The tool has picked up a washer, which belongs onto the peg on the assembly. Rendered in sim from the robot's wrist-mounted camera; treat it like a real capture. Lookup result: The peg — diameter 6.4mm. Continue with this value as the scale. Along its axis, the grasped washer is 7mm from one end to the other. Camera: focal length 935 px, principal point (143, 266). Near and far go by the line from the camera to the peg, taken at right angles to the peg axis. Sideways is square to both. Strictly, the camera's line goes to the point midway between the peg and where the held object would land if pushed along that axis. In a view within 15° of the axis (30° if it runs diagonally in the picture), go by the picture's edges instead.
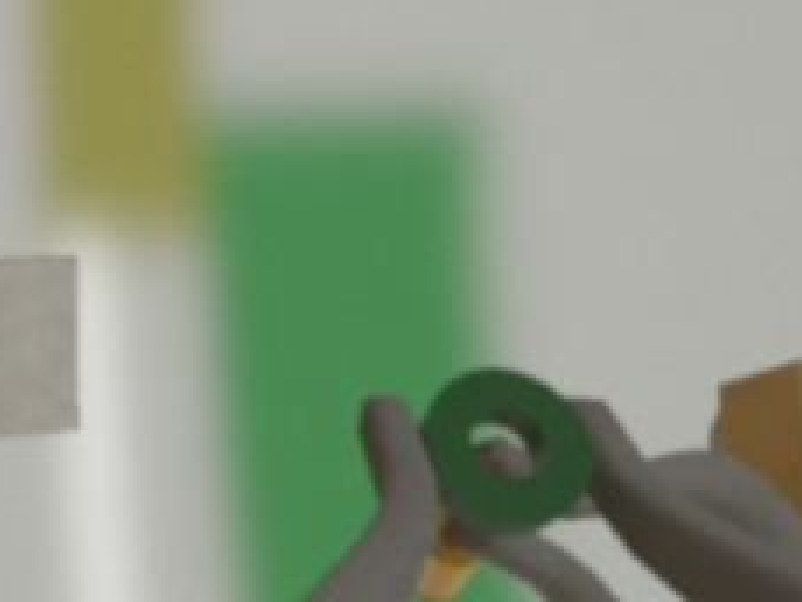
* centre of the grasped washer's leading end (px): (493, 458)
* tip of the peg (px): (489, 472)
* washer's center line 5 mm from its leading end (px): (505, 447)
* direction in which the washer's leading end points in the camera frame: [0.01, 0.51, 0.86]
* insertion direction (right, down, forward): [0.19, 0.44, 0.88]
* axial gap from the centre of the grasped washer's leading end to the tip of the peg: 21.5 mm
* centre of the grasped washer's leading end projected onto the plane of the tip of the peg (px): (476, 492)
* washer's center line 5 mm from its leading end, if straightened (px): (498, 449)

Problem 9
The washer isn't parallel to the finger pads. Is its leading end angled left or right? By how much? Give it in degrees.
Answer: 0°

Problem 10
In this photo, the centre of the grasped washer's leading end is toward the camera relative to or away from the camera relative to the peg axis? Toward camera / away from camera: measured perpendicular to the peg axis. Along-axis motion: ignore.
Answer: toward

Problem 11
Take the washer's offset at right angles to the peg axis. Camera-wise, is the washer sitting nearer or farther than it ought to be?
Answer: nearer
